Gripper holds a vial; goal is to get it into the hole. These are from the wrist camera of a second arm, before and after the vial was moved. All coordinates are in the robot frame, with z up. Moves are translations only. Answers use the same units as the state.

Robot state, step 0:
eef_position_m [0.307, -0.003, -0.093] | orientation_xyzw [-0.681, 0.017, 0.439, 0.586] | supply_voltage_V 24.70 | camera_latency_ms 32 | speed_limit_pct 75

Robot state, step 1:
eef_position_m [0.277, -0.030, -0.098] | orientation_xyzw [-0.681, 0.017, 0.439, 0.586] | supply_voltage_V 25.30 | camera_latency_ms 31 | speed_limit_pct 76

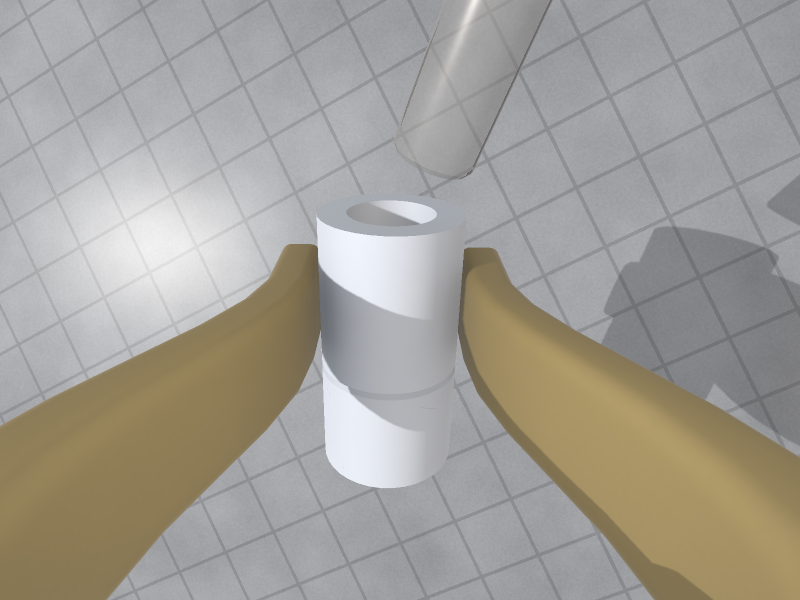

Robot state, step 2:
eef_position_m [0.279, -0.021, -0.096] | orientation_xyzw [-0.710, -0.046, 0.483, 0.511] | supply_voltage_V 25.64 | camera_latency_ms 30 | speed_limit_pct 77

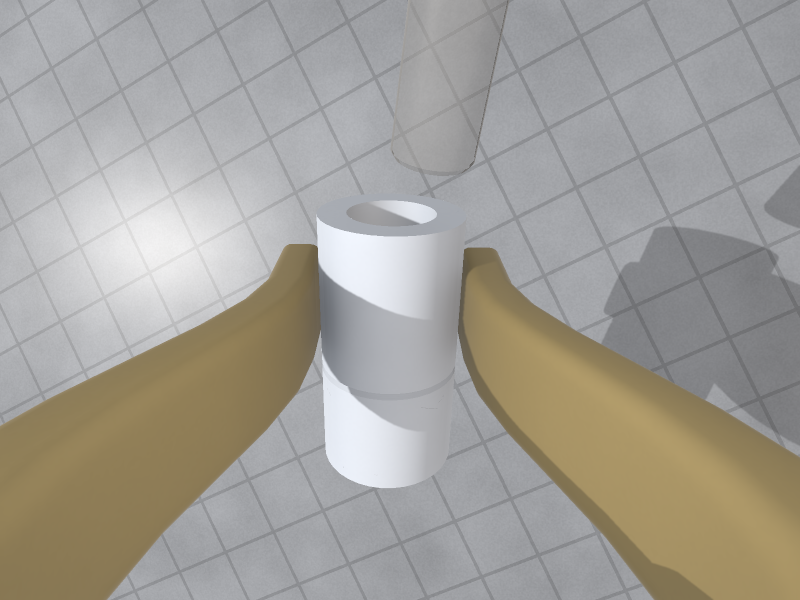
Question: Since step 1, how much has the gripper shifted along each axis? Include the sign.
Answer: [0.002, 0.009, 0.002]
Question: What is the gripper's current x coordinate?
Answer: 0.279
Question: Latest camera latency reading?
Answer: 30 ms
